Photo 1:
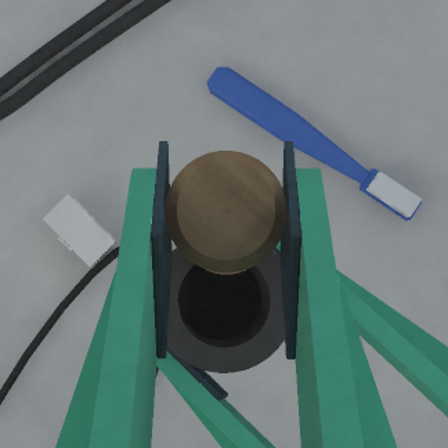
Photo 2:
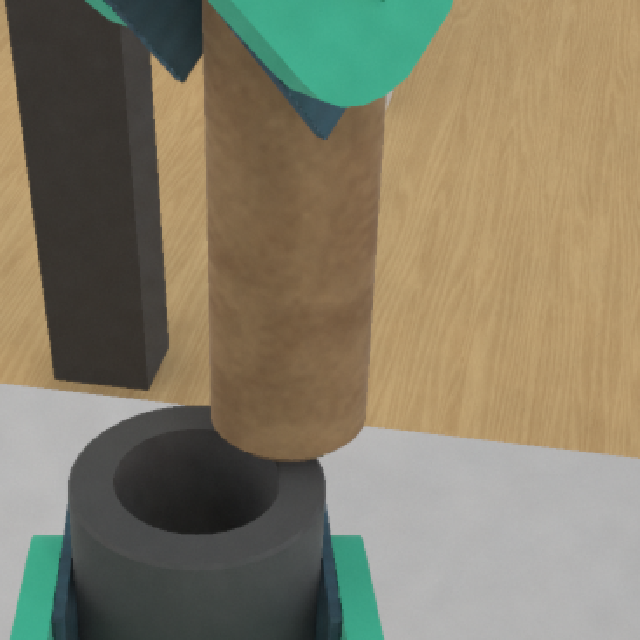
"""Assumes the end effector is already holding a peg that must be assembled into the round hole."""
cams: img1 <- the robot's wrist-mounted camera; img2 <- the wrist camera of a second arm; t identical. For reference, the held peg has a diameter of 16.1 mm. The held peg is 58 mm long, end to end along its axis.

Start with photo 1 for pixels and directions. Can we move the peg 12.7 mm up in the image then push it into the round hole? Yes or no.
No. That move goes the wrong way. Tilt the peg's tail end 2° right, pivoting on its tip. Shift the peg 12.7 mm down in the image. Then push it straight in.
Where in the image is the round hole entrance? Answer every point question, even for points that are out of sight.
[224, 300]
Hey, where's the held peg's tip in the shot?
[226, 230]
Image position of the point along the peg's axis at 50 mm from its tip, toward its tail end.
[226, 214]
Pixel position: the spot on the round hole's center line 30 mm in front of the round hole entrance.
[231, 304]
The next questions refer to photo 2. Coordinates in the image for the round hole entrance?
[197, 479]
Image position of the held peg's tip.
[287, 425]
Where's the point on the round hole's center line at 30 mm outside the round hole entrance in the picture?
[197, 209]
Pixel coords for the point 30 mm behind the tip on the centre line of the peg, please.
[293, 156]
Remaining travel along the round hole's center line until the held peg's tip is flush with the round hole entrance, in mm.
0.4 mm
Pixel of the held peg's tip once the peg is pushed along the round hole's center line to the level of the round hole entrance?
[287, 428]
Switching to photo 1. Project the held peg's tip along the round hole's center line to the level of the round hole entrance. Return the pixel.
[225, 230]
